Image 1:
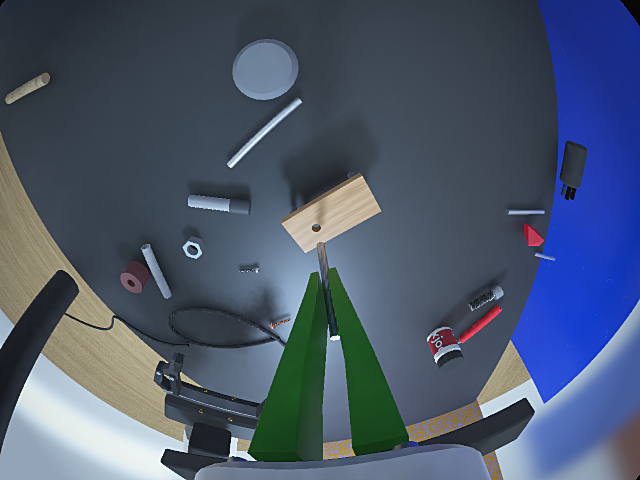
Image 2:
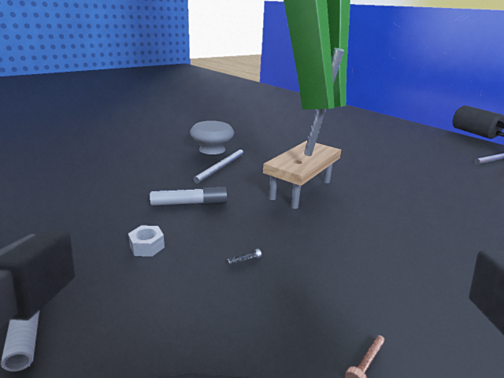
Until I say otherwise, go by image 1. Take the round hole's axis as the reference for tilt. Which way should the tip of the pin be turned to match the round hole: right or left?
Right
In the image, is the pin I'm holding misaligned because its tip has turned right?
No
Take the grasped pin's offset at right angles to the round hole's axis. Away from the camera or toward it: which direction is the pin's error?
Away from the camera.
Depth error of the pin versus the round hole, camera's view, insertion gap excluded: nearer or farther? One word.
farther
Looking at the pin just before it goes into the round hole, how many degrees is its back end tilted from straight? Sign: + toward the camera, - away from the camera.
-11°
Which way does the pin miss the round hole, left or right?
right
